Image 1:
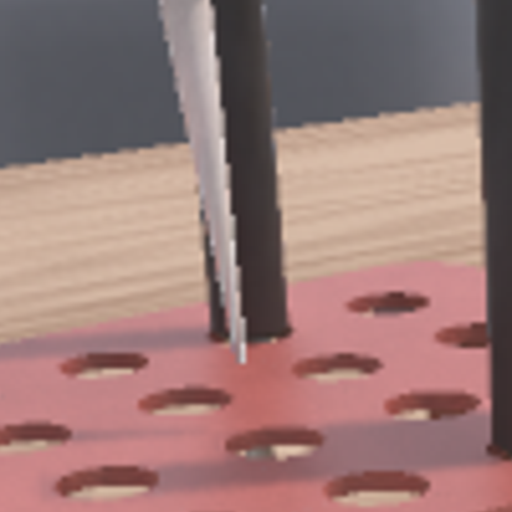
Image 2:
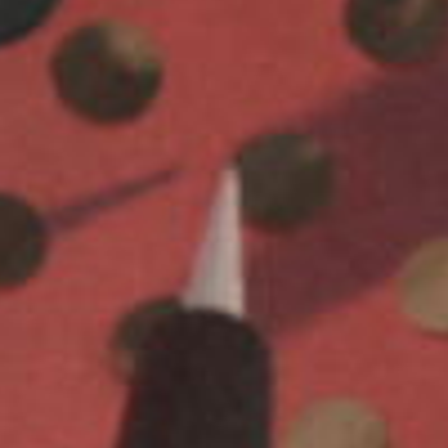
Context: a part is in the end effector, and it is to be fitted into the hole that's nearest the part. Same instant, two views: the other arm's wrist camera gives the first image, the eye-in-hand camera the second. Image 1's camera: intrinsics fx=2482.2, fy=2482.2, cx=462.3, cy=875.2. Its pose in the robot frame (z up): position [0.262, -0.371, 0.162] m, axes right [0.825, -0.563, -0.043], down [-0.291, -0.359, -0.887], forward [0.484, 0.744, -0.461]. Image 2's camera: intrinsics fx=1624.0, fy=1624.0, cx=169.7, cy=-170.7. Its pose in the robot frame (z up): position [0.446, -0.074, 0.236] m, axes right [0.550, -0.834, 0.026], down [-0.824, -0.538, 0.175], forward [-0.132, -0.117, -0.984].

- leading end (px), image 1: (241, 362)
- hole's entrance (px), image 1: (275, 442)
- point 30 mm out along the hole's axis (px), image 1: (254, 182)
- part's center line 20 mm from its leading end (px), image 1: (214, 189)
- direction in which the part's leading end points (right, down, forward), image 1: [0.12, 0.92, 0.38]
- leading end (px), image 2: (230, 173)
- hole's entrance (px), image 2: (281, 184)
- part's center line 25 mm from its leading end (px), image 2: (217, 272)
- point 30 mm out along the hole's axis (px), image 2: (313, 318)
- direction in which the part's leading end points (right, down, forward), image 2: [0.08, -0.13, 0.99]
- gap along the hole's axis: 7.8 mm
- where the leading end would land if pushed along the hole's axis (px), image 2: (225, 145)
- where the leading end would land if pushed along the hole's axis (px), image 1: (246, 427)

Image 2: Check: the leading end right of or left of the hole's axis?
left

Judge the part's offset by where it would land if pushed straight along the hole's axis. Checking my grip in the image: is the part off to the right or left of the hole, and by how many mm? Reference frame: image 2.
Left, 4.9 mm

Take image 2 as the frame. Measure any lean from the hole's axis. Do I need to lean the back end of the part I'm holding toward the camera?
No.

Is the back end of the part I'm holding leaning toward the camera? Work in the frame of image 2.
Yes.

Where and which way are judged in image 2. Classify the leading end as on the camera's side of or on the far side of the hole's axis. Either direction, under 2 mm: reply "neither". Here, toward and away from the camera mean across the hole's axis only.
camera's side

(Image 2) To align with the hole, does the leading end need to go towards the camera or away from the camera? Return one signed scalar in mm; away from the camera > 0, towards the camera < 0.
+5.5
